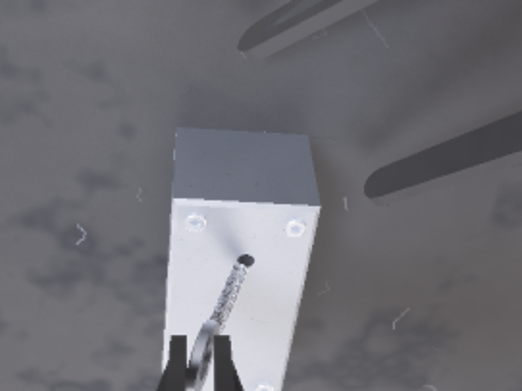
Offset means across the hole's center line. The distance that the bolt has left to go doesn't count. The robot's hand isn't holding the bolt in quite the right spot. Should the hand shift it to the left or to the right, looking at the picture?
It should shift it to the right.
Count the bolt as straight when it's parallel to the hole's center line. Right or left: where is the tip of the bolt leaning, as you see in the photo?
right
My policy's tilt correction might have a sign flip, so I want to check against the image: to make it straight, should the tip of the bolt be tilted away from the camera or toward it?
The tip should be tilted toward the camera.
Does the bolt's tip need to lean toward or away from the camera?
It needs to lean toward the camera.
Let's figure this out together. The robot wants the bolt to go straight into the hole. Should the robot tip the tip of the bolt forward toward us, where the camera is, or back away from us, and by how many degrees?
Forward toward us, 2 degrees.
